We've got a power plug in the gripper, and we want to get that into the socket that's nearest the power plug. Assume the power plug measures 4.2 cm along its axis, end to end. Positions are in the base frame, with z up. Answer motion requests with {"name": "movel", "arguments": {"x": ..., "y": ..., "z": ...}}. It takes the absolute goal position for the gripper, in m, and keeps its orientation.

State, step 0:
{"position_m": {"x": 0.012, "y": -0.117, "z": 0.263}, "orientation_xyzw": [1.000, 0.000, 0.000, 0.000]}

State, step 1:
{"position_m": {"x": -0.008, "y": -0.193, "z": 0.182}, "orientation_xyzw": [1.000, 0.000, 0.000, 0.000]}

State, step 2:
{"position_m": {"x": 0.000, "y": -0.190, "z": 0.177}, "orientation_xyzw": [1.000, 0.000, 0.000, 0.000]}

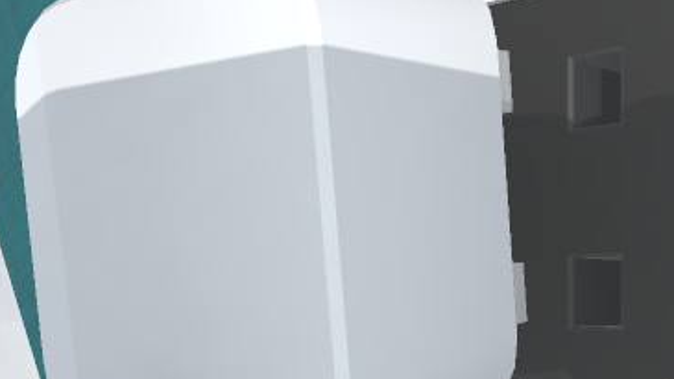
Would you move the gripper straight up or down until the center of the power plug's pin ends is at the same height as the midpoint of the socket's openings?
{"name": "movel", "arguments": {"x": 0.000, "y": -0.190, "z": 0.167}}

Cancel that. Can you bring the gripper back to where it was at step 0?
{"name": "movel", "arguments": {"x": 0.012, "y": -0.117, "z": 0.263}}

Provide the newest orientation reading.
[1.000, 0.000, 0.000, 0.000]

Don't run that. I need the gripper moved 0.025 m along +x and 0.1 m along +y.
{"name": "movel", "arguments": {"x": 0.025, "y": -0.090, "z": 0.177}}
